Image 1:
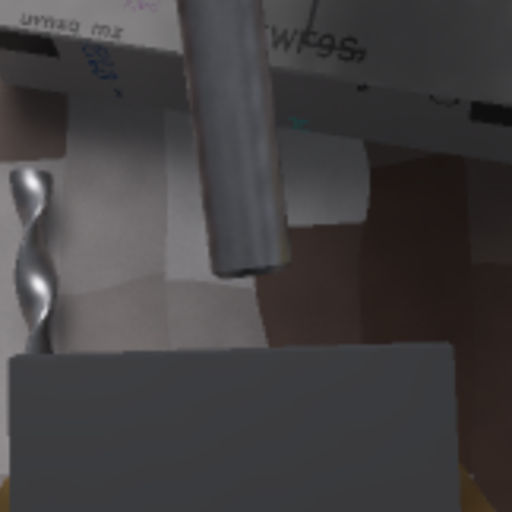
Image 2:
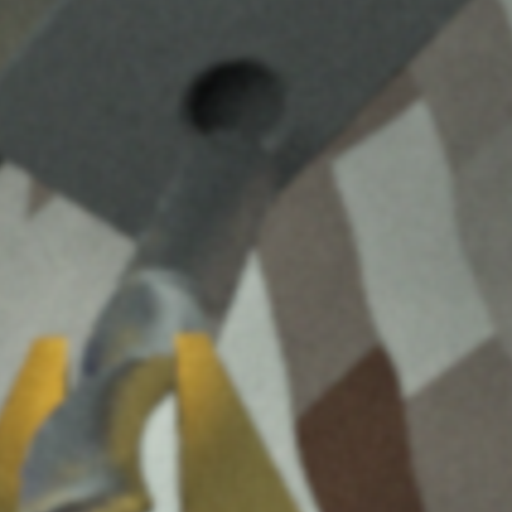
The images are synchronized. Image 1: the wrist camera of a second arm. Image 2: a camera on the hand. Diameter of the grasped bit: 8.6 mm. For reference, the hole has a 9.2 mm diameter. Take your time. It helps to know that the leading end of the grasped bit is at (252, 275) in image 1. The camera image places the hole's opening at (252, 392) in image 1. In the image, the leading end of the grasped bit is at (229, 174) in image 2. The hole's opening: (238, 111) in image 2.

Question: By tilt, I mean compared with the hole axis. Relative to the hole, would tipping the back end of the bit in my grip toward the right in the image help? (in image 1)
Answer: Yes
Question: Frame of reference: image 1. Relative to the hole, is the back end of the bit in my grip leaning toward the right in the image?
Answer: No
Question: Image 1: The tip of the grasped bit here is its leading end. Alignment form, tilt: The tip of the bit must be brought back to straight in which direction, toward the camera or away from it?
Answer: The tip must be brought back 19° toward the camera.
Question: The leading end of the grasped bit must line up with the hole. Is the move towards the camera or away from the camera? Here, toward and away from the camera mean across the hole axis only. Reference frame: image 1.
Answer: Away
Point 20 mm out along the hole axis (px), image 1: (246, 208)
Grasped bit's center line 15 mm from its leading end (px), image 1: (234, 127)
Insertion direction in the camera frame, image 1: [0.03, 1.00, -0.09]
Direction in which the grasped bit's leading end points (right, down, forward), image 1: [0.13, 0.96, 0.23]
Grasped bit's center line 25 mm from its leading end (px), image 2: (189, 262)
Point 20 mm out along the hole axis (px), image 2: (251, 229)
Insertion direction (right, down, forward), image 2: [0.01, -0.63, 0.77]
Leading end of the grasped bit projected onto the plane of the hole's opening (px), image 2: (222, 105)
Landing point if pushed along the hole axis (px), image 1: (256, 388)
